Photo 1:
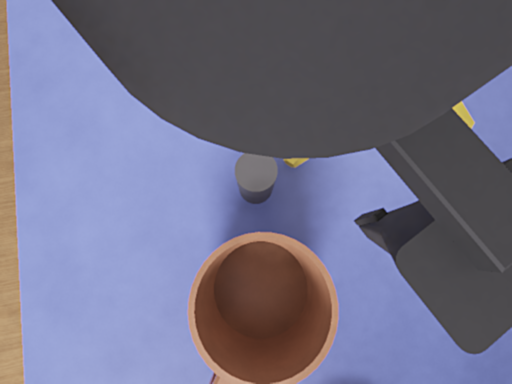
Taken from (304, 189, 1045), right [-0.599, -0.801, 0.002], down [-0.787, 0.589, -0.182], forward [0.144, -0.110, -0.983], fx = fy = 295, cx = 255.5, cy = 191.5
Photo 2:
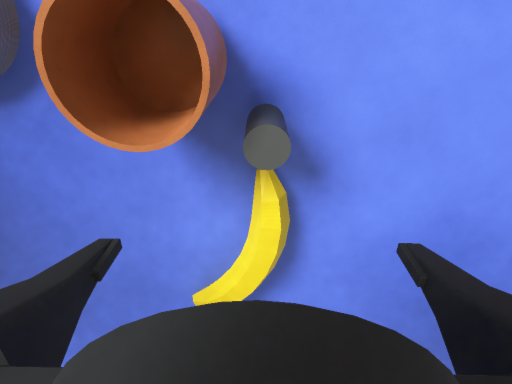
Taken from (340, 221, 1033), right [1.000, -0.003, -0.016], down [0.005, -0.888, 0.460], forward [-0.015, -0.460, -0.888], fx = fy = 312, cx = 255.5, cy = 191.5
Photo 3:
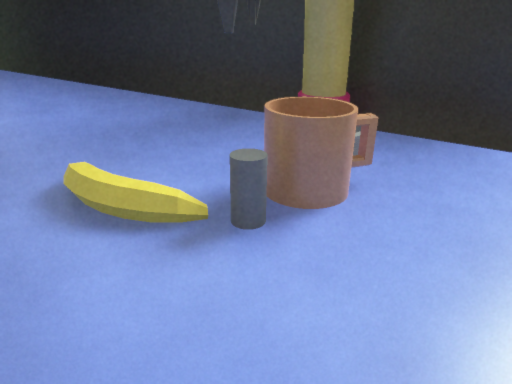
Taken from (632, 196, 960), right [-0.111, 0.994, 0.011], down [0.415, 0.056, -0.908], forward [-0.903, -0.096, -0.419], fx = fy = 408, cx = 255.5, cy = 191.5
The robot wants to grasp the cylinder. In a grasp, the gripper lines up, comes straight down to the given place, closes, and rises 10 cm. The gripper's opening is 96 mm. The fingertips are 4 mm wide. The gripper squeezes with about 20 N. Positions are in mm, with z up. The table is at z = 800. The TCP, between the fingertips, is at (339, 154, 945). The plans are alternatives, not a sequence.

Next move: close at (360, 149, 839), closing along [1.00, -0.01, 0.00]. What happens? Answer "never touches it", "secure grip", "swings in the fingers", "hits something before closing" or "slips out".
slips out

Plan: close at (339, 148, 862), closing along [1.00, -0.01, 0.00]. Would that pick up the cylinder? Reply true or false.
false

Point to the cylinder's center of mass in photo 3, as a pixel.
(248, 188)

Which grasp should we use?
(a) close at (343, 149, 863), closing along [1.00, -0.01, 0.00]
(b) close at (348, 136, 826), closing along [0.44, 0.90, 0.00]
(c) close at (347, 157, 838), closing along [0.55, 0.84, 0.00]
(c)

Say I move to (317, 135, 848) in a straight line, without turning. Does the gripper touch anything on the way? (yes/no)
no

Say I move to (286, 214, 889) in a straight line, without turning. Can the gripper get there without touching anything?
Yes.

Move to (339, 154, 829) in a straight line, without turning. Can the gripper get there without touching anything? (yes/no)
no
